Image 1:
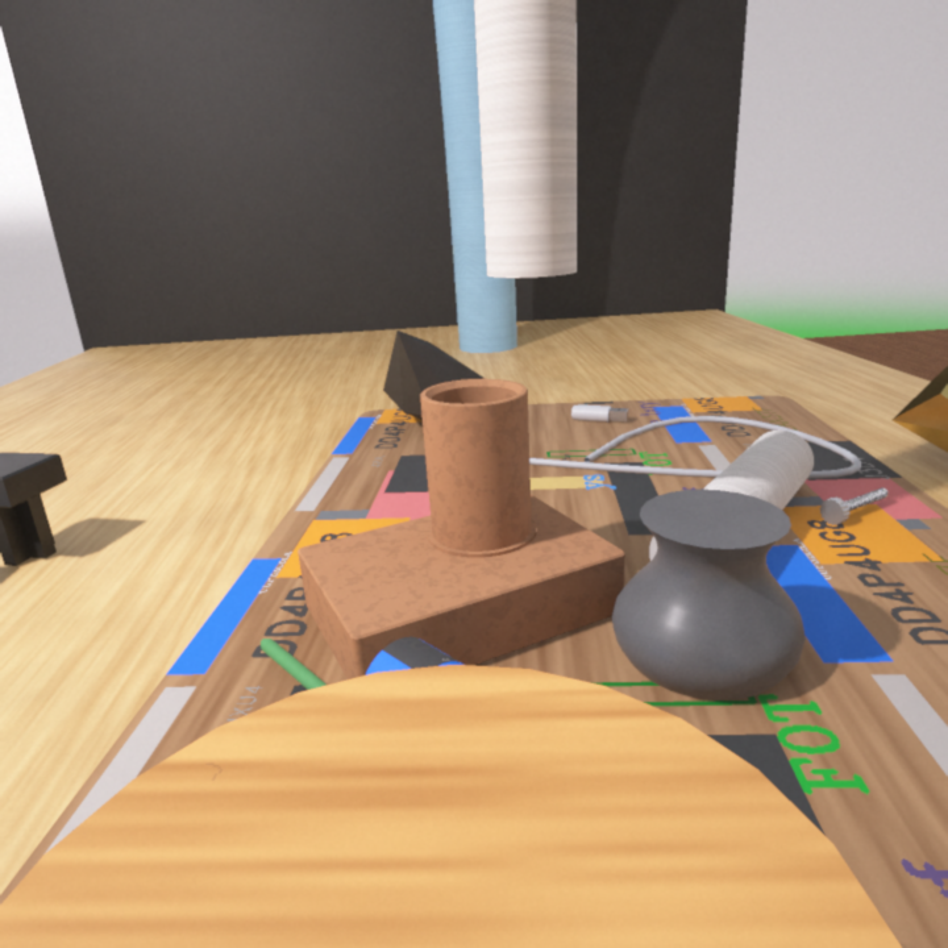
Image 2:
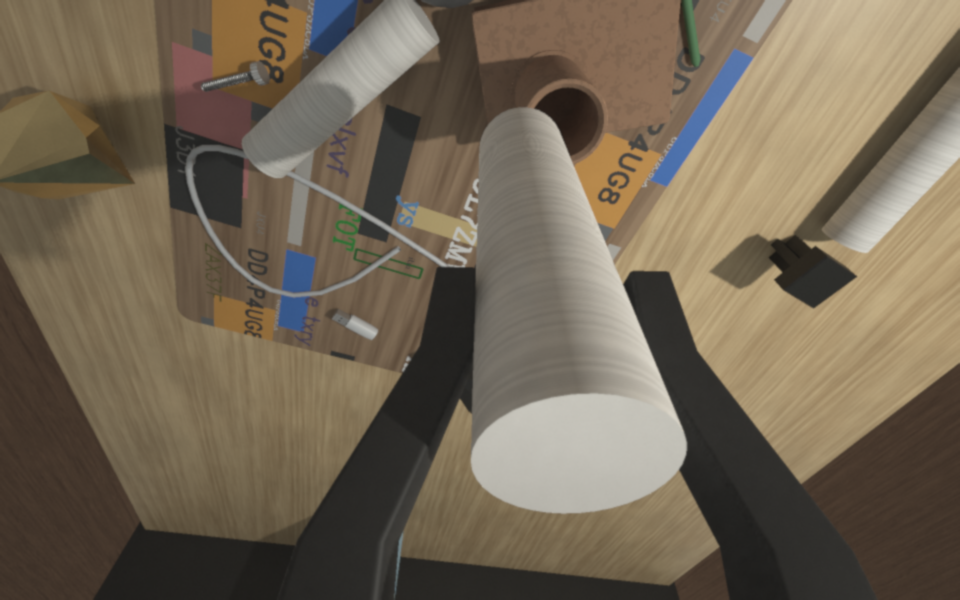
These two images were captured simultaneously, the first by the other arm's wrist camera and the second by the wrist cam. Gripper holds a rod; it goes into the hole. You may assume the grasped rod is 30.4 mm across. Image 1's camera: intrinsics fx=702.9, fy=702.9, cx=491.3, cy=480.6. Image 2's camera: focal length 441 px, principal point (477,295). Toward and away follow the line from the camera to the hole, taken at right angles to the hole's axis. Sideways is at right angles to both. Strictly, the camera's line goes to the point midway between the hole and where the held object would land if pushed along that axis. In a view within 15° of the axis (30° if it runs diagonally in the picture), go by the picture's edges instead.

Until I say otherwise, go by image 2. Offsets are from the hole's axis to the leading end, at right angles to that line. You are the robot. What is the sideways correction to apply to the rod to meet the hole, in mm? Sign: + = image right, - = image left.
+19.2 mm

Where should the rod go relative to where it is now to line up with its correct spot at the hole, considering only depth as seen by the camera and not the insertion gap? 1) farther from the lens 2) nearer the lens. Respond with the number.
1

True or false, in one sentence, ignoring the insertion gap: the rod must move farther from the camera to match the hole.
True, it must move farther from the camera.

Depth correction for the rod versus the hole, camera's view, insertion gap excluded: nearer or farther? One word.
farther
